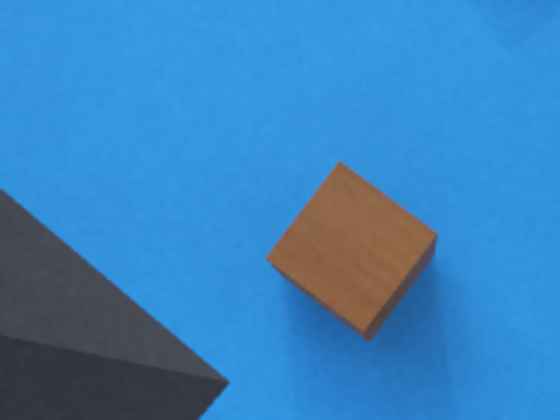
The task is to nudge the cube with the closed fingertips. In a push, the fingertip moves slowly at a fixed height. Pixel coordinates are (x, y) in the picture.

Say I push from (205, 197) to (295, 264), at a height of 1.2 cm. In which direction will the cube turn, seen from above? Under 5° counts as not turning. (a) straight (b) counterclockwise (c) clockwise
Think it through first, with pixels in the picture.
In the picture, it goes mostly right.
The center of mass is at (355, 256).
The push's line passes below the center of mass.
Pushing right, below the center of mass, turns it counterclockwise.
Answer: b
